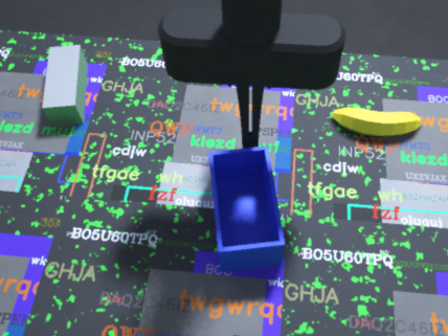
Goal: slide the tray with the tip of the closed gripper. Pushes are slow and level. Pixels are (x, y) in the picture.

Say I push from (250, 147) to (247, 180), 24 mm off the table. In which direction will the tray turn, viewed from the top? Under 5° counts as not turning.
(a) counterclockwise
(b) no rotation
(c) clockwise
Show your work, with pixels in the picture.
In the picture, it goes mostly down.
The center of mass is at (244, 210).
The push's line passes through the center of mass.
Pushing down, through the center of mass, slides it with almost no turn.
Answer: b
